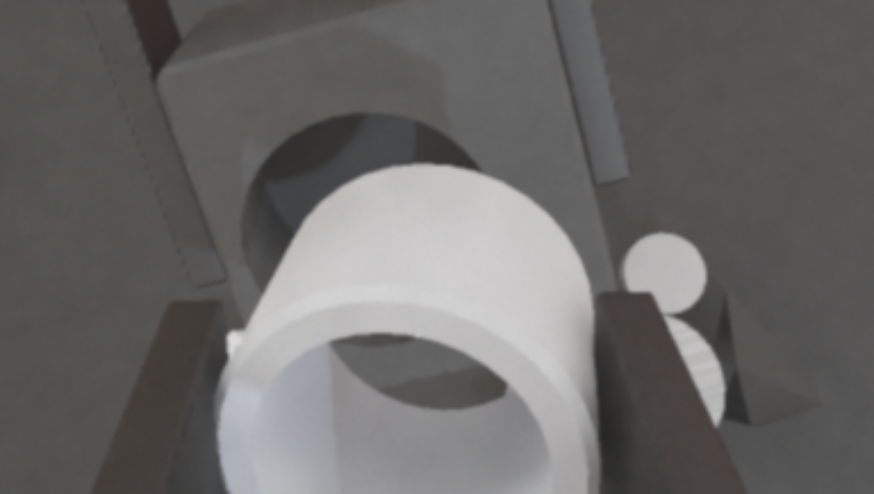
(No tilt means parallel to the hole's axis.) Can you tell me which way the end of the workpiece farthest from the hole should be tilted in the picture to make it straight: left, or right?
Right

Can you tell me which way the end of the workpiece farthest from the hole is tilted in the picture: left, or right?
Left

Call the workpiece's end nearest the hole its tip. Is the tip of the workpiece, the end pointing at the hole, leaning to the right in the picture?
Yes

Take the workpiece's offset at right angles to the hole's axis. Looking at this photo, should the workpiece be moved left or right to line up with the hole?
It should be moved left.

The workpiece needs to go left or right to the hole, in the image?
Left

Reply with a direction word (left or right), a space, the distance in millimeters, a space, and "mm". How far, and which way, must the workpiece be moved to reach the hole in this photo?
left 8.8 mm

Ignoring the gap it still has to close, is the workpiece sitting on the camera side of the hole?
Yes

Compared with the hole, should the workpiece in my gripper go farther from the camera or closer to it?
It should go farther from the camera.
